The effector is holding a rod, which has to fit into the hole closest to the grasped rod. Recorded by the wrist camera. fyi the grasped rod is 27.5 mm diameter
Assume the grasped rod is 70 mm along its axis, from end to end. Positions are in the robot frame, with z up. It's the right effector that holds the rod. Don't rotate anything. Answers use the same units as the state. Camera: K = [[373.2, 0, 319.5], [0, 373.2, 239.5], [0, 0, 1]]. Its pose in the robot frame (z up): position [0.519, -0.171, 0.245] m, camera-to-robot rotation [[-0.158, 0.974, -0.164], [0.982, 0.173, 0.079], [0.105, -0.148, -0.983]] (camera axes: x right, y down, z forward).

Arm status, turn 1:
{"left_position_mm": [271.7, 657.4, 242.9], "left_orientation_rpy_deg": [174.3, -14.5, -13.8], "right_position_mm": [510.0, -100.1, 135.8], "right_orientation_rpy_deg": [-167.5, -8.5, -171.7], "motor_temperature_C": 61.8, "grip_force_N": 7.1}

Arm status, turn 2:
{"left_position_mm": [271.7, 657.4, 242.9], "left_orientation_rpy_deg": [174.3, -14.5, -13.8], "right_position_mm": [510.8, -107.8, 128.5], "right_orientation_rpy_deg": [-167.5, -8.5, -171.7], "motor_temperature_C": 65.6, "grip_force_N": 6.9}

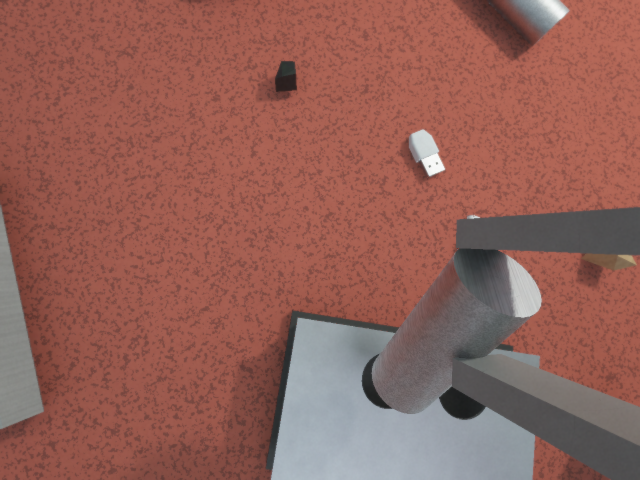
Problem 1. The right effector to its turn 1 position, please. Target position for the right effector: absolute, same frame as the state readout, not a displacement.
[510.0, -100.1, 135.8]

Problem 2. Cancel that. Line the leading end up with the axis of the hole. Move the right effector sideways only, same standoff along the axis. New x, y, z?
[517.3, -103.1, 128.5]
